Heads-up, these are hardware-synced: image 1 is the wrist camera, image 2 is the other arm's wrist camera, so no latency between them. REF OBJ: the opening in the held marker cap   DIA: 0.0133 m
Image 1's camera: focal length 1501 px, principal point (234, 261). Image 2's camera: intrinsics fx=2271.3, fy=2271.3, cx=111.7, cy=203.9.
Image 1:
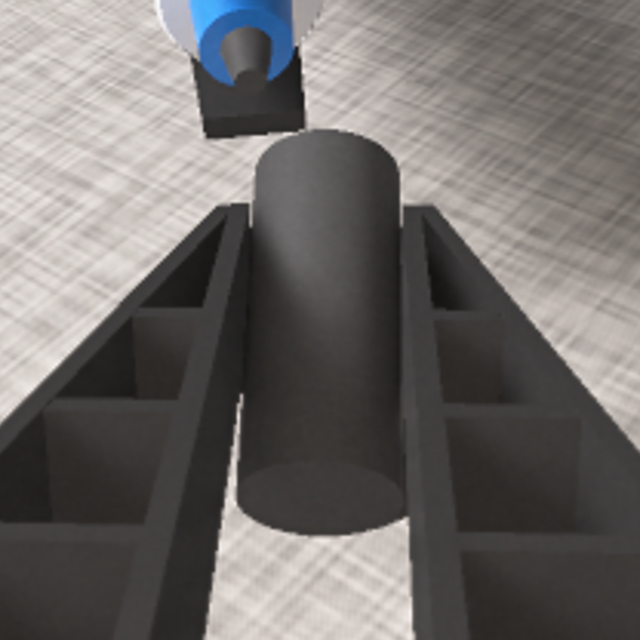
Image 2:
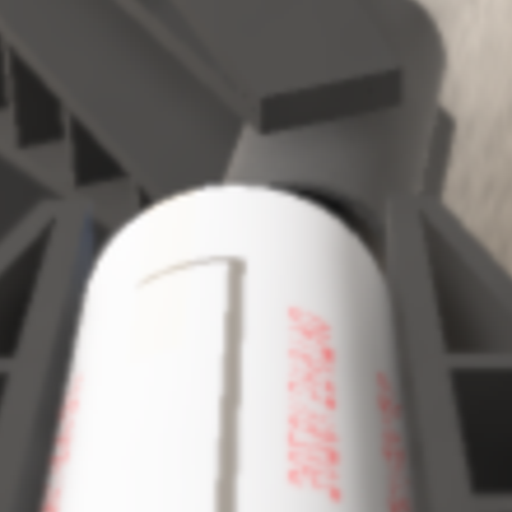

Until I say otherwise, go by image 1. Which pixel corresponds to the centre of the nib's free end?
(250, 81)
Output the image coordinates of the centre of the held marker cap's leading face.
(326, 174)
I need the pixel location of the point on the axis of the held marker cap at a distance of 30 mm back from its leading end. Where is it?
(321, 427)
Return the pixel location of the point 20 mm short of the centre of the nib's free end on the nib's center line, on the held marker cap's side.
(266, 208)
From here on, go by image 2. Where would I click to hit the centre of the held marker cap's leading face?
(299, 267)
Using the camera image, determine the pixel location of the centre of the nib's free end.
(241, 241)
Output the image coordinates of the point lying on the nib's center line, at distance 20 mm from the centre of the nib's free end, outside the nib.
(245, 145)
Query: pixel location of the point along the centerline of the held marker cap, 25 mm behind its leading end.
(342, 119)
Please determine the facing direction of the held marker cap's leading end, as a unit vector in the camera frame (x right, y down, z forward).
[-0.22, 0.48, -0.85]
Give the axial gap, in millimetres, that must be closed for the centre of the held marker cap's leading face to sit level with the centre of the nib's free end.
11.5 mm
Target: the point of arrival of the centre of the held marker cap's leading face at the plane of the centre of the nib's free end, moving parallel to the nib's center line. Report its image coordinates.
(300, 330)
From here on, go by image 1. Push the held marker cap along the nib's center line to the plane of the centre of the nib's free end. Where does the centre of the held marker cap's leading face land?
(314, 104)
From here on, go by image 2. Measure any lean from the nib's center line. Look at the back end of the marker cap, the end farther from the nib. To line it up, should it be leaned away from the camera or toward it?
Away
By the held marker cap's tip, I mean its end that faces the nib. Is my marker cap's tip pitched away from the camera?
Yes.
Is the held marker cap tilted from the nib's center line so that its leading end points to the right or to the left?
Left
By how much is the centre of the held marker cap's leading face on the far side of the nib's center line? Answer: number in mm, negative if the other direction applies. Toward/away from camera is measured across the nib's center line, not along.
+6.7
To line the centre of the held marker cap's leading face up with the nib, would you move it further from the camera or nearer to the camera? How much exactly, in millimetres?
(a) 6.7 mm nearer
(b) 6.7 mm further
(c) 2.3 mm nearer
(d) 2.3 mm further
a
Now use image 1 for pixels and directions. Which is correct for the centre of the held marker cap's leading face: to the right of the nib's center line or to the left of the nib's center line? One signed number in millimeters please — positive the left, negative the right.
-6.5
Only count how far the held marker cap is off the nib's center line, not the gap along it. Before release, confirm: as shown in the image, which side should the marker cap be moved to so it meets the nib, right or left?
Left
